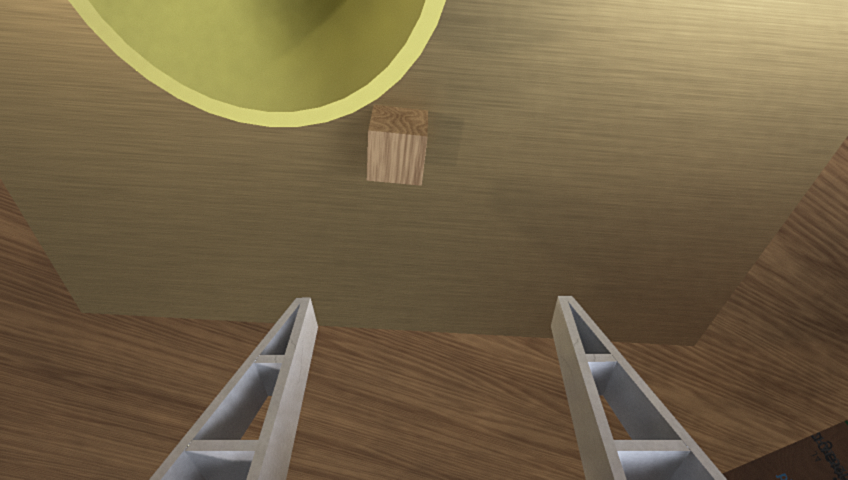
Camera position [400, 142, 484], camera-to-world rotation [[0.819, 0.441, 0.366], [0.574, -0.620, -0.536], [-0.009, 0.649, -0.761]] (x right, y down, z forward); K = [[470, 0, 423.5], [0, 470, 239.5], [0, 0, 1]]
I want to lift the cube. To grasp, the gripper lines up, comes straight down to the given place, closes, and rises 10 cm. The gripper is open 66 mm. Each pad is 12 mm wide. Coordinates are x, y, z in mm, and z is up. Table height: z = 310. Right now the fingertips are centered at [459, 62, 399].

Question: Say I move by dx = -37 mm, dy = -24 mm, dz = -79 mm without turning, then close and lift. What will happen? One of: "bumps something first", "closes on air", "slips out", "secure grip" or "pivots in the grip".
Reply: bumps something first

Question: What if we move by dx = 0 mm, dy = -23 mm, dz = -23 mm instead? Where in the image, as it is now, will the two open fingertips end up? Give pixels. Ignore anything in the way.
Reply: [296, 296] and [491, 295]
